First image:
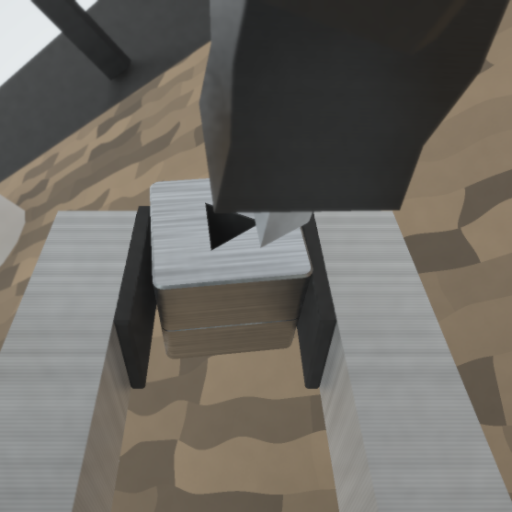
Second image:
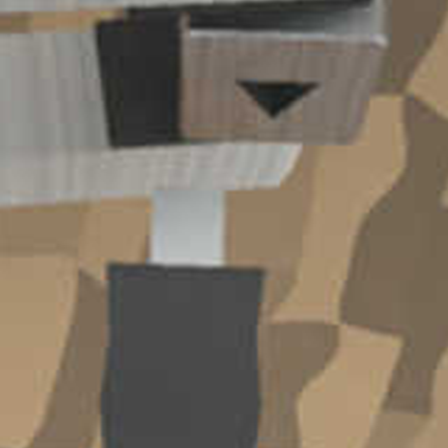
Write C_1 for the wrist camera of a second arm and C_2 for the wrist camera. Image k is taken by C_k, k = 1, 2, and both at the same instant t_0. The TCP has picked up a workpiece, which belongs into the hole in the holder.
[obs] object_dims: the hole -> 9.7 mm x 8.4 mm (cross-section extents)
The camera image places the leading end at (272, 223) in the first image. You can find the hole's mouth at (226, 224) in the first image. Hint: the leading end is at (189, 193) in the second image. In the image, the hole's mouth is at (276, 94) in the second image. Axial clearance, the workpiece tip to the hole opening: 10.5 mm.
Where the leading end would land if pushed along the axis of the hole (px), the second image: (191, 112)
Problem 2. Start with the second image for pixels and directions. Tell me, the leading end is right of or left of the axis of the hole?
Left
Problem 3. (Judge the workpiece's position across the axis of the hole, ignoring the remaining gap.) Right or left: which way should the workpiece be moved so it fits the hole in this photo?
right
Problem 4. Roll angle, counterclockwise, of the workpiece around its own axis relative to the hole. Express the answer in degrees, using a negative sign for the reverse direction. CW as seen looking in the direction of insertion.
0
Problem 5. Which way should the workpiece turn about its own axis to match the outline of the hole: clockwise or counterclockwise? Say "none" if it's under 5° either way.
none
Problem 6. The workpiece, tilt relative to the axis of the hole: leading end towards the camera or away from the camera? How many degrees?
Towards, 5°
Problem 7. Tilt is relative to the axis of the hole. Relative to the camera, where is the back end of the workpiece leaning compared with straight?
Away from the camera
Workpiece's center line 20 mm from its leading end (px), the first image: (311, 85)
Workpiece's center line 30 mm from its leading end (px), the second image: (179, 441)
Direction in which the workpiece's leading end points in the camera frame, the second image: [0.04, -0.99, 0.11]
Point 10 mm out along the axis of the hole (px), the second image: (274, 174)
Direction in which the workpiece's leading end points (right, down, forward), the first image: [-0.10, 0.58, 0.81]
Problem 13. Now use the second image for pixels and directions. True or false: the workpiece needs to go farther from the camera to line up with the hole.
False
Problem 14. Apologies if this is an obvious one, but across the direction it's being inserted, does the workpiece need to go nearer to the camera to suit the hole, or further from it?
nearer
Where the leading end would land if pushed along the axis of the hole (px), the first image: (265, 271)
